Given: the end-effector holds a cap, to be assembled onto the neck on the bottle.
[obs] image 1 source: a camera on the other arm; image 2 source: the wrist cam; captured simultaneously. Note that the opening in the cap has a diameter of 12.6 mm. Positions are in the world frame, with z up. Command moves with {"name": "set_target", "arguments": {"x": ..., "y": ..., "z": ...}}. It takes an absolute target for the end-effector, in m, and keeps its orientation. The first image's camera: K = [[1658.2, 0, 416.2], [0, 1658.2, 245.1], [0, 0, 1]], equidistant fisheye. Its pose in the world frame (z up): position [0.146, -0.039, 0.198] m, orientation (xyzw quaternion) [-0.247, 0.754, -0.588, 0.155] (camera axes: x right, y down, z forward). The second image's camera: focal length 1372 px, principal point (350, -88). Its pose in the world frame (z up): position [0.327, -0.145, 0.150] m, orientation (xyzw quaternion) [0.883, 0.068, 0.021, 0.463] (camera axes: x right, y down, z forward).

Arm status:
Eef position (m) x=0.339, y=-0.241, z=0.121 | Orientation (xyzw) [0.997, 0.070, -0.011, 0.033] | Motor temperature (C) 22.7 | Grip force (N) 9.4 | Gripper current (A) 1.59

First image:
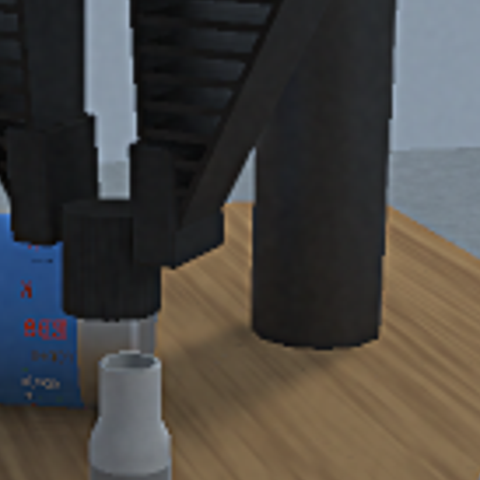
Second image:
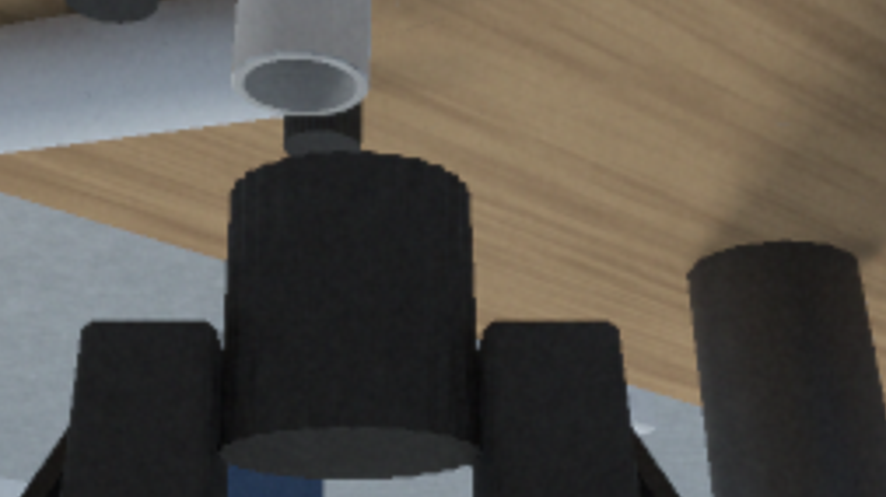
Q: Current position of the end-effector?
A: x=0.339, y=-0.241, z=0.121
